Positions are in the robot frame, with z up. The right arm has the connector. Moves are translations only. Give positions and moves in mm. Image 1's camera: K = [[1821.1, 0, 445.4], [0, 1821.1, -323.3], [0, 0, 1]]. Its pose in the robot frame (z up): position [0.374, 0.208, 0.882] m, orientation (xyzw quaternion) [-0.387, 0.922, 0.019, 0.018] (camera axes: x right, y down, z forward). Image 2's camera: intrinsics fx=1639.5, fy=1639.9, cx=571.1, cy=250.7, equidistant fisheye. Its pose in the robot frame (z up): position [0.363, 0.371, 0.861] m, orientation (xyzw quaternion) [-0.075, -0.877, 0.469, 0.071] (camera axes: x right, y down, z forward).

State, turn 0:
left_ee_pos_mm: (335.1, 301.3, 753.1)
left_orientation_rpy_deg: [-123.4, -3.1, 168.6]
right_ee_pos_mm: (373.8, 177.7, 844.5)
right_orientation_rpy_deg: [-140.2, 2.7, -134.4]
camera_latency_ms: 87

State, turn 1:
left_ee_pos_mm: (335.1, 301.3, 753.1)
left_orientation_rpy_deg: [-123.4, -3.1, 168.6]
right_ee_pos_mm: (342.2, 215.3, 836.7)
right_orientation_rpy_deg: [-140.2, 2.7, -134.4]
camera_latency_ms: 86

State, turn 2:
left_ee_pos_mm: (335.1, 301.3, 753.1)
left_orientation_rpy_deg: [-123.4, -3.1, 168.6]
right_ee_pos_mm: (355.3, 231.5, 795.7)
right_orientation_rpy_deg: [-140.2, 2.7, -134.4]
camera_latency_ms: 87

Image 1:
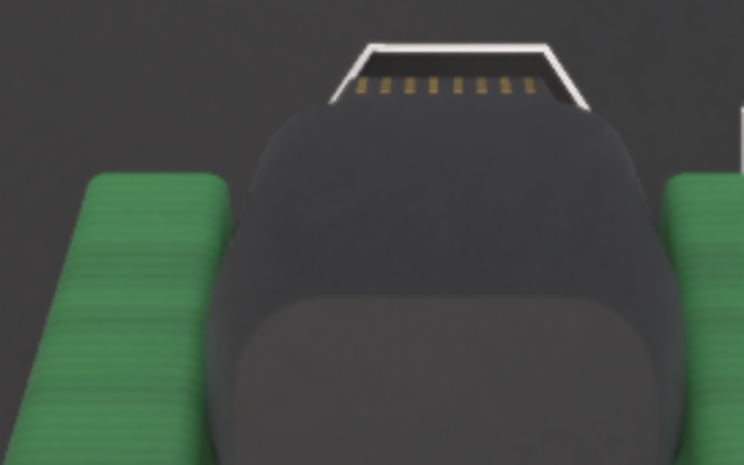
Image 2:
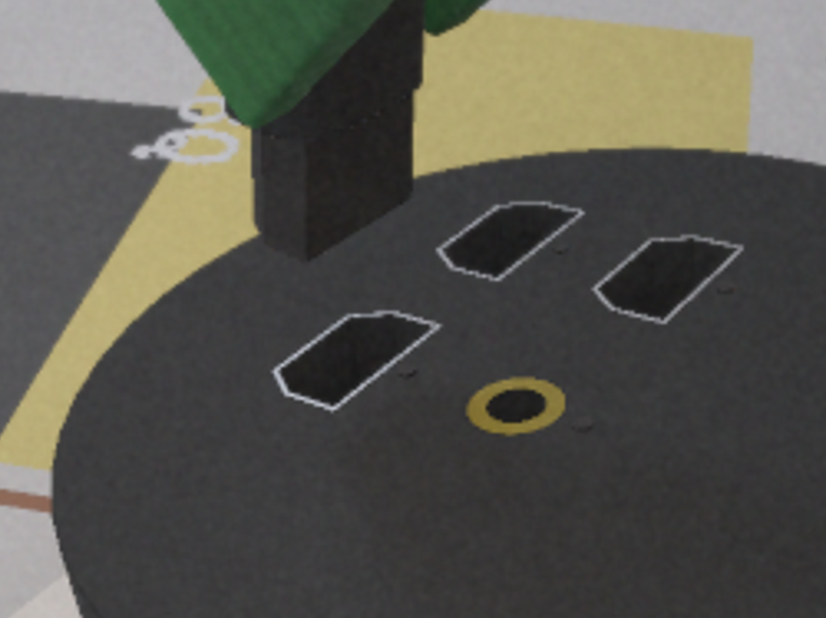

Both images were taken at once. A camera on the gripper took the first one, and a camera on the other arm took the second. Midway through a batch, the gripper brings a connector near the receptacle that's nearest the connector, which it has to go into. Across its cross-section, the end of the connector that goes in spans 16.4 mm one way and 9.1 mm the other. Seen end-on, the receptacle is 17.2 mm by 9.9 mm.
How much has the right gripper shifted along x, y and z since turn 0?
(-18.5, 53.8, -48.8)

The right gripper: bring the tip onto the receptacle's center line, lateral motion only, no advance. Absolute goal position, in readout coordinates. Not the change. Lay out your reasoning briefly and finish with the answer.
Now at (355.3, 231.5, 795.7)
Move by (-0.1, 0.0, 0.0)
x: 355.3 - 0.1 = 355.2
y: 231.5 + 0.0 = 231.5
z: 795.7 + 0.0 = 795.7
Answer: (355.2, 231.5, 795.7)

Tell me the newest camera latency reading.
87 ms

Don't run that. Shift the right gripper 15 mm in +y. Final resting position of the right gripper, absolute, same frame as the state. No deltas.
(355.3, 246.5, 795.7)
